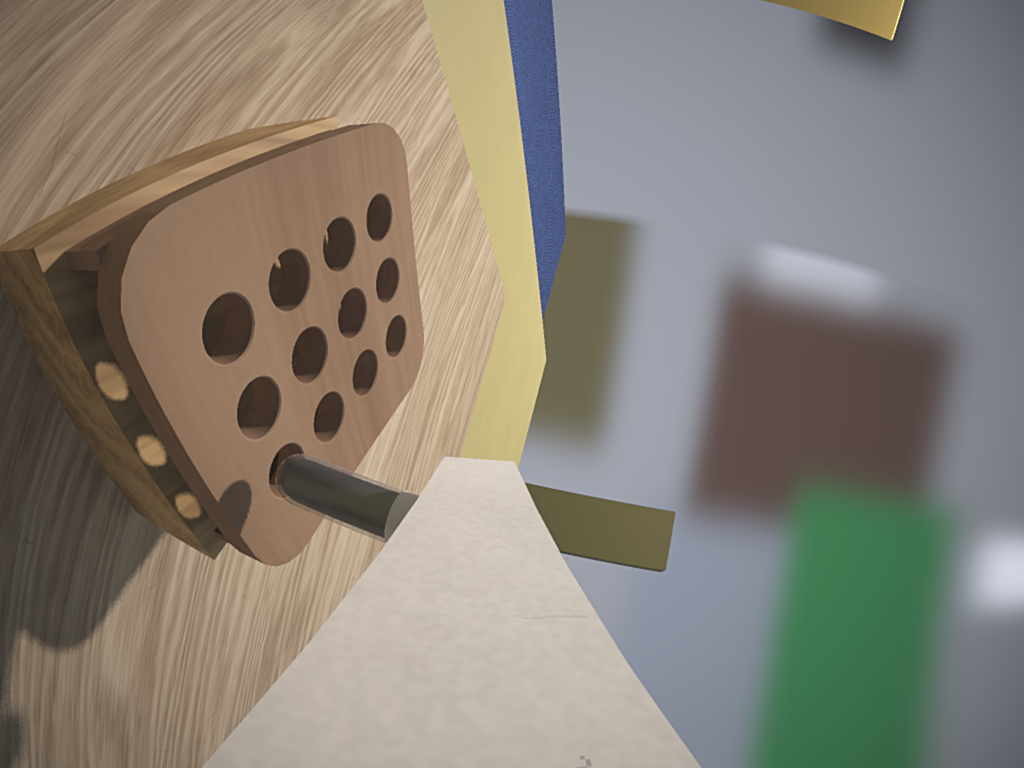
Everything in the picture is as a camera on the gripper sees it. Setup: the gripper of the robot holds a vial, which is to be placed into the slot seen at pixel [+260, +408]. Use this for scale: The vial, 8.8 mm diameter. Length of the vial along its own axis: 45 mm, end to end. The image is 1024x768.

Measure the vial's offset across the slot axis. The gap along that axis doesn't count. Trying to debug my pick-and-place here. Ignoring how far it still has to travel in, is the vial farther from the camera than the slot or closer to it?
Farther
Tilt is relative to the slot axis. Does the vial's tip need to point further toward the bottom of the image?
Yes
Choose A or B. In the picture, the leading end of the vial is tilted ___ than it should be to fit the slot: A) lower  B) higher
B
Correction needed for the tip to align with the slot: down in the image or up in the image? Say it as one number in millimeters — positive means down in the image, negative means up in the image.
-9.1
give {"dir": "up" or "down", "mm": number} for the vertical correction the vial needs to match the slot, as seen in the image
{"dir": "up", "mm": 9.1}
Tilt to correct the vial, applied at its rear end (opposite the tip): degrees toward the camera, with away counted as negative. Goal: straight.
4°
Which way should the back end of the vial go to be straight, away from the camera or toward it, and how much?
Toward the camera, 4 degrees.
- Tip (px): [281, 471]
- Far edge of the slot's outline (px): [278, 416]
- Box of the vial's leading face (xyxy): [274, 460, 288, 482]
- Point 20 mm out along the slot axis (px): [354, 435]
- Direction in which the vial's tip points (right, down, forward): [-0.95, -0.25, 0.16]
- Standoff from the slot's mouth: 6.2 mm
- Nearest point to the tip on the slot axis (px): [286, 416]
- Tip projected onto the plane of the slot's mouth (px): [255, 462]
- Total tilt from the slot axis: 5°
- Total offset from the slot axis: 9.6 mm
